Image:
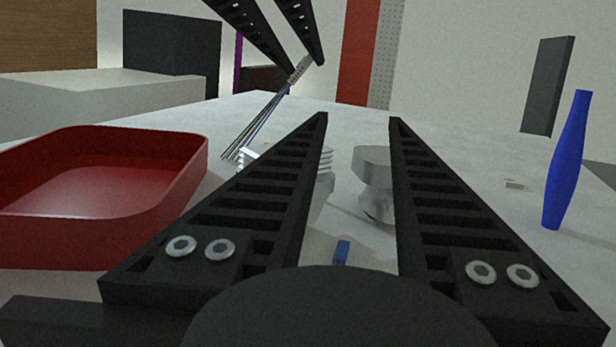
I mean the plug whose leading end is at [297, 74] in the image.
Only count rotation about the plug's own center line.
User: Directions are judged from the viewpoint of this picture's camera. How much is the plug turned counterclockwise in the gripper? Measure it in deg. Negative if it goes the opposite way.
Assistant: 28.5
